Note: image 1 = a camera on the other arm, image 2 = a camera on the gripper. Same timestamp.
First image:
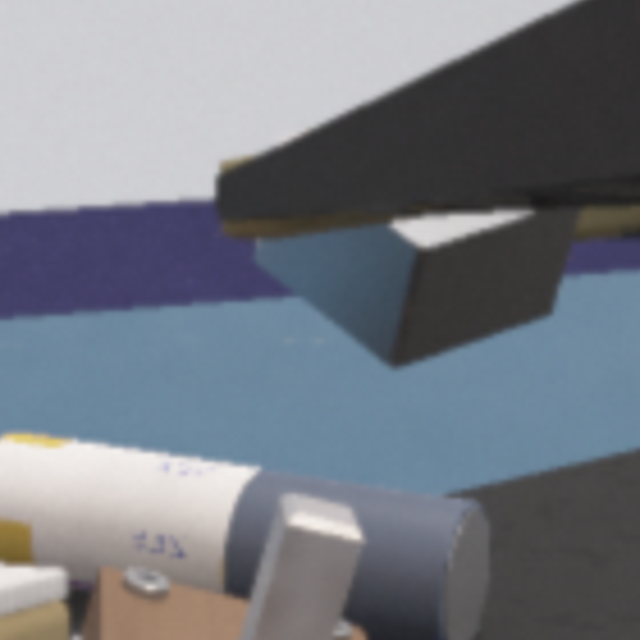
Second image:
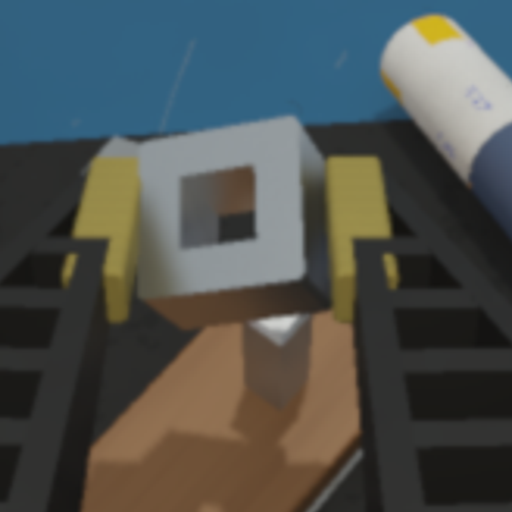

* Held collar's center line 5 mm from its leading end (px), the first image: [411, 245]
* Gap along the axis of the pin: 26.2 mm
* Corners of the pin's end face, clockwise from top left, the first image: [292, 493], [348, 507], [355, 527], [297, 513]
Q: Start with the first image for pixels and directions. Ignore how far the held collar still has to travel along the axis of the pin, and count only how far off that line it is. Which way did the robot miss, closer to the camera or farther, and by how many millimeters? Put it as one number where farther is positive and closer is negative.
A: -5.3 mm
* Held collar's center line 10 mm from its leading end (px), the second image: [228, 218]
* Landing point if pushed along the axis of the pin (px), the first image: [329, 528]
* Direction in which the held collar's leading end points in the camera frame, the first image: [-0.07, 0.83, 0.55]
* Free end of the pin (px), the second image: [277, 311]
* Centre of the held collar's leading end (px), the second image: [253, 245]
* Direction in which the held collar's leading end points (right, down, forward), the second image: [0.30, 0.37, 0.88]
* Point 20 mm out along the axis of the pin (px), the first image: [376, 331]
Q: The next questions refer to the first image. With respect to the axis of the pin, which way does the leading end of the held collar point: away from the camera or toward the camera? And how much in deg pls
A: 20.6° away
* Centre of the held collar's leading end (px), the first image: [401, 287]
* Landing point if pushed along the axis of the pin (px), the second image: [255, 335]
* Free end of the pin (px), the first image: [323, 510]
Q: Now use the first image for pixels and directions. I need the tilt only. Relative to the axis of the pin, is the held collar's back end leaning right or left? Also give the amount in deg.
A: 2.9° left
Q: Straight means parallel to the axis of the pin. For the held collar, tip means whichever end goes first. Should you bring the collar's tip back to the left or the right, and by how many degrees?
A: The left, 2.9°
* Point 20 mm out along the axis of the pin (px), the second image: [277, 242]
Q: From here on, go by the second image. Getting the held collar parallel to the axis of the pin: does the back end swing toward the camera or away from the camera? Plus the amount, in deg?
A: 11.1° away
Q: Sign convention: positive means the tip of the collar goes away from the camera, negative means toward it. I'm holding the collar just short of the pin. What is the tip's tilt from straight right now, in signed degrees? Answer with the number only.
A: 11.1
